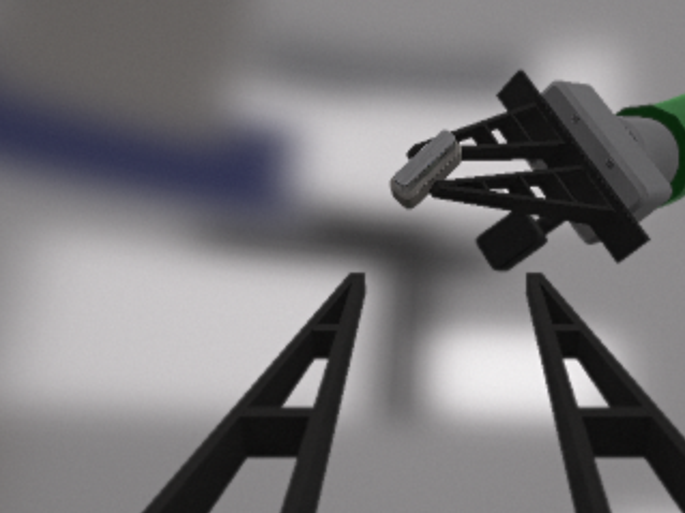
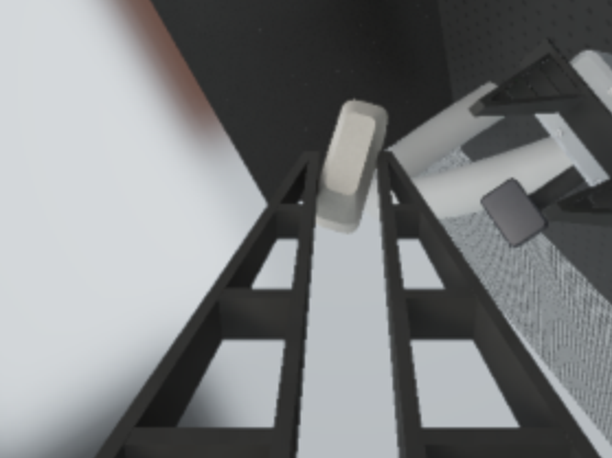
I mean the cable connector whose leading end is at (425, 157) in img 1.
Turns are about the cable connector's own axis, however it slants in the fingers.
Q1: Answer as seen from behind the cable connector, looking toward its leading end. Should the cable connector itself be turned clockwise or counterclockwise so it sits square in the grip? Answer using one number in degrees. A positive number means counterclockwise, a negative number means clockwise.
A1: 16
